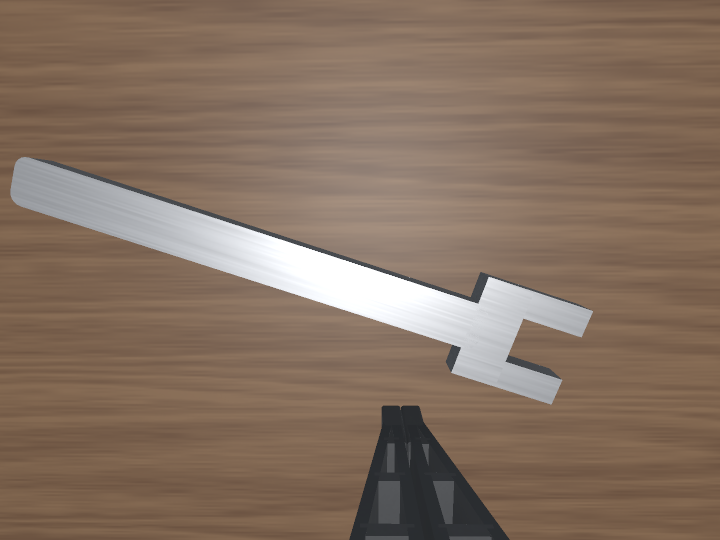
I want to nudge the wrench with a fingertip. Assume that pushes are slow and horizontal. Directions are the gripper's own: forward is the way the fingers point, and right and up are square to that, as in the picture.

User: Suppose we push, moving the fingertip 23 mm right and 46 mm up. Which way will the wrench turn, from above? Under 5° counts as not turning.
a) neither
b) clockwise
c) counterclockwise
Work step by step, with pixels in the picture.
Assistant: The push goes from [400, 428] to [474, 295].
In the picture, it goes mostly up.
The center of mass is at [327, 276].
The push's line passes right of the center of mass.
Pushing up, right of the center of mass, turns it counterclockwise.
Answer: c

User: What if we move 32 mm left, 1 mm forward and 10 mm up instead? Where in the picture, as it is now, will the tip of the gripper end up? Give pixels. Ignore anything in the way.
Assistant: [304, 399]
